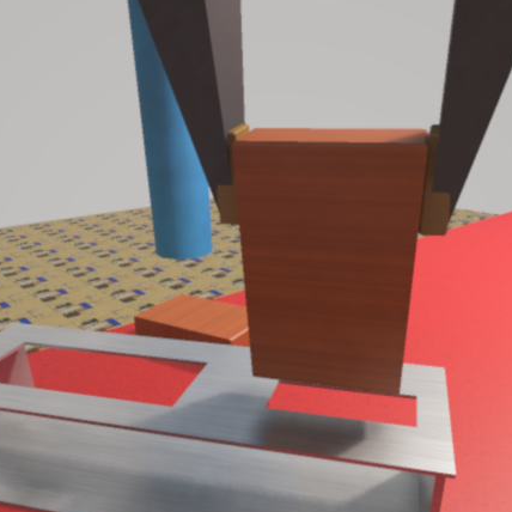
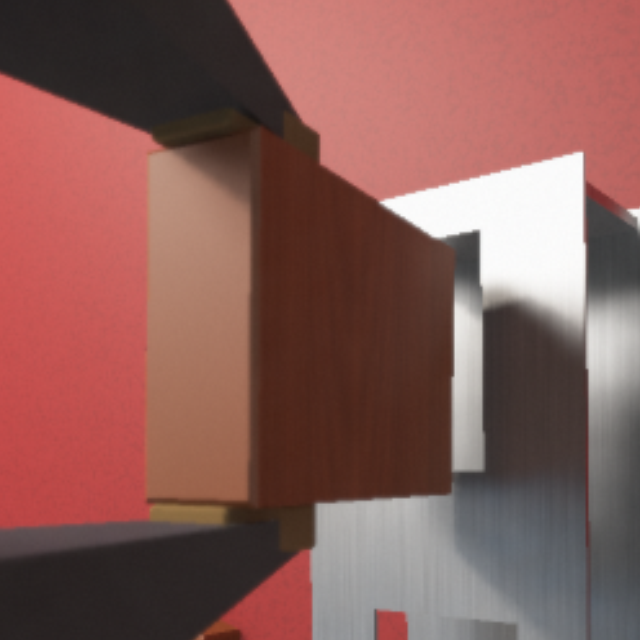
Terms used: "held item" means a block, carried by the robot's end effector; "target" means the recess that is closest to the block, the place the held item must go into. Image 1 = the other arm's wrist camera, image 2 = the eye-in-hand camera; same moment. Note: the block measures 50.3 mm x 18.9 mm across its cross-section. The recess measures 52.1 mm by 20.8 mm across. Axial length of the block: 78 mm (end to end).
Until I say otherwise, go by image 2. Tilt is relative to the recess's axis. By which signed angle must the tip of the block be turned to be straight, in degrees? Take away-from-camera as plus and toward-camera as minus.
-8°

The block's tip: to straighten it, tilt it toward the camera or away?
Toward, by 8°.

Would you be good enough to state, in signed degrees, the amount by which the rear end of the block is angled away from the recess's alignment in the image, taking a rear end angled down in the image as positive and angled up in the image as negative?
-2°

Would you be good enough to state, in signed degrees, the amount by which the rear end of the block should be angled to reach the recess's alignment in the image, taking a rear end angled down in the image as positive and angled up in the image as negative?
+2°

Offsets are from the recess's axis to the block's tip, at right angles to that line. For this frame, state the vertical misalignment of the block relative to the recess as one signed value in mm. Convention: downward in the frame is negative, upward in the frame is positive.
-5.4 mm

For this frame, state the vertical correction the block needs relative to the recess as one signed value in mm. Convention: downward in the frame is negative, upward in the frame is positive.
+5.4 mm
